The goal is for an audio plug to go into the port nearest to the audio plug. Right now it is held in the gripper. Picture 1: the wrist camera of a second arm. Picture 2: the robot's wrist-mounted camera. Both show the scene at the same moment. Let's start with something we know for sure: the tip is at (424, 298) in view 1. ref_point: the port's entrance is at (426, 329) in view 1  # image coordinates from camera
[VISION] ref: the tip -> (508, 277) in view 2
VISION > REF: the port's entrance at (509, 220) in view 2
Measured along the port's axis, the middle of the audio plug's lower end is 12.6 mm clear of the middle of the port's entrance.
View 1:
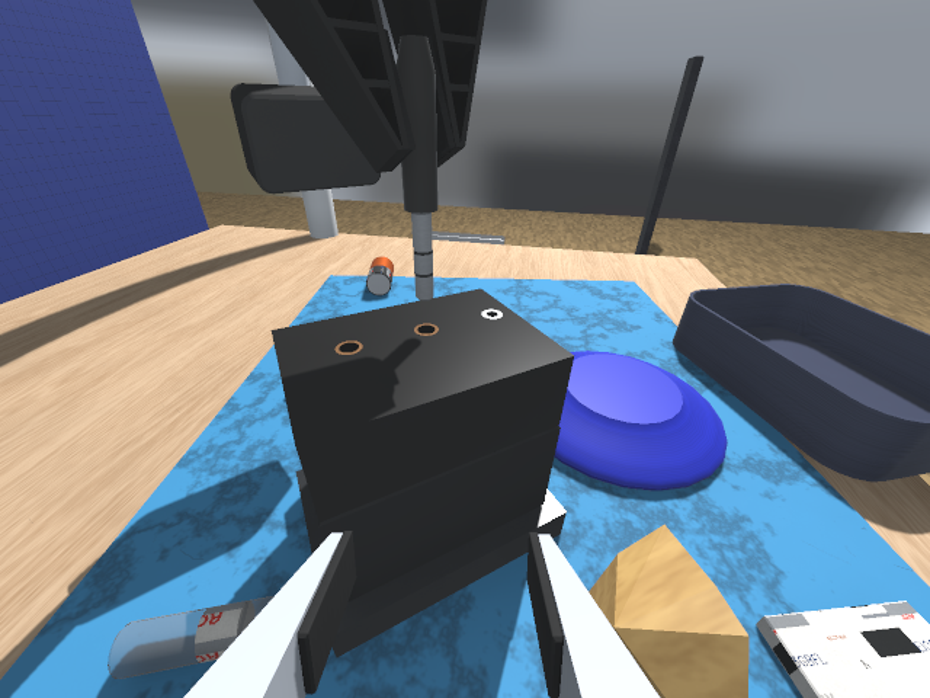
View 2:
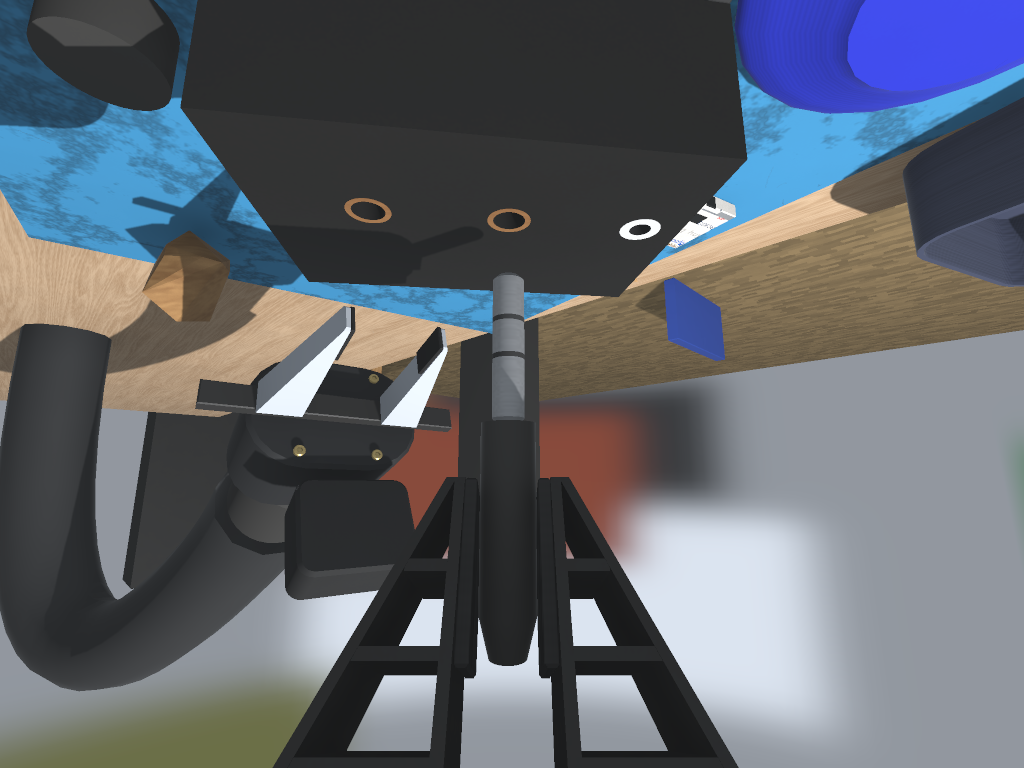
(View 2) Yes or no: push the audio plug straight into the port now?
Yes. It's lined up and straight, so slide it straight in.
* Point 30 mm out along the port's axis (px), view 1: (423, 249)
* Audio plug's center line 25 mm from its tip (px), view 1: (421, 226)
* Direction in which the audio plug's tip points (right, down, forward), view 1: [-0.01, 0.84, 0.54]
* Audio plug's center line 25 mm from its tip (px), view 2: (508, 397)
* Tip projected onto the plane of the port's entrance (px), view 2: (508, 220)
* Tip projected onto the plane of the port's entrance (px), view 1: (426, 329)

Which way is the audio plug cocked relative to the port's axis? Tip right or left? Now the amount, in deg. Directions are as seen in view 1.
0°
